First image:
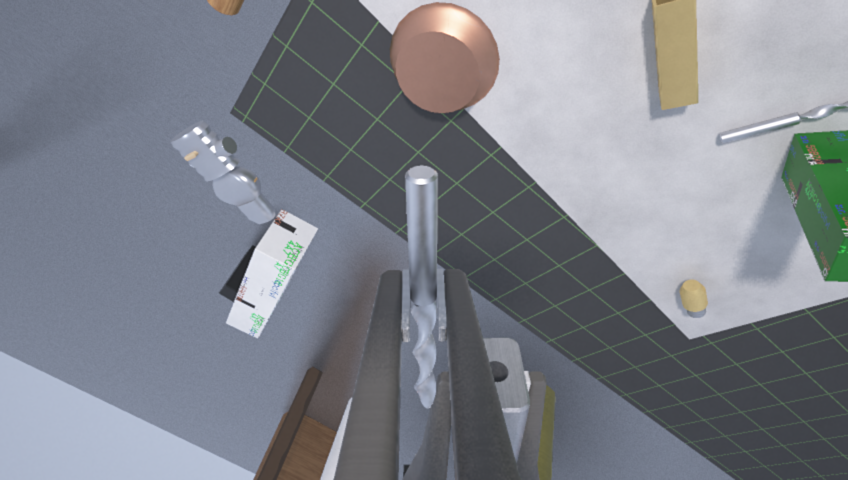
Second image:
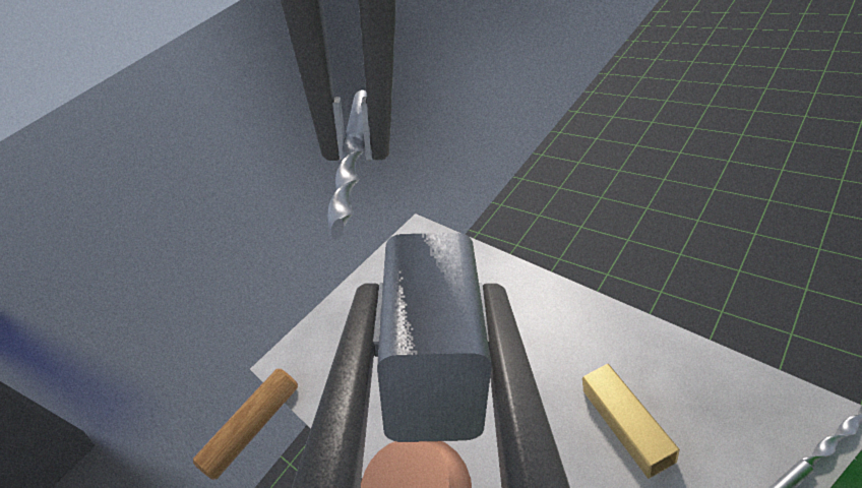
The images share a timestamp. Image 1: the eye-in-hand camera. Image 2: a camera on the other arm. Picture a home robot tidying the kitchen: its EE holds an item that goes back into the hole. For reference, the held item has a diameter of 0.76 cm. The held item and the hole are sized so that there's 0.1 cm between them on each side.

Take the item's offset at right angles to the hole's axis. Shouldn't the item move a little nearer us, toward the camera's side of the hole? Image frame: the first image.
No
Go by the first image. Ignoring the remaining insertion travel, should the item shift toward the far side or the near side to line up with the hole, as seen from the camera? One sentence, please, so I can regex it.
It should shift toward the far side.
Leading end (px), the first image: (425, 399)
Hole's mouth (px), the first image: (495, 371)
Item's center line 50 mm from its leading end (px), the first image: (423, 300)
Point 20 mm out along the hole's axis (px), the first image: (500, 337)
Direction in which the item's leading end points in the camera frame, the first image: [0.01, 0.77, 0.64]
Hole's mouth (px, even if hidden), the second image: (433, 276)
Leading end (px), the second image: (337, 229)
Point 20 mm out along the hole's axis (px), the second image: (431, 234)
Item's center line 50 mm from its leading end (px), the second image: (353, 145)
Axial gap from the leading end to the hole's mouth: 5 mm
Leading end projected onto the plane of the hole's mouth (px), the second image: (335, 239)
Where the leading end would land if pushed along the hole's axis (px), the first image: (425, 406)
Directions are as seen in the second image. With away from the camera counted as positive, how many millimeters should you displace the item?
11 mm
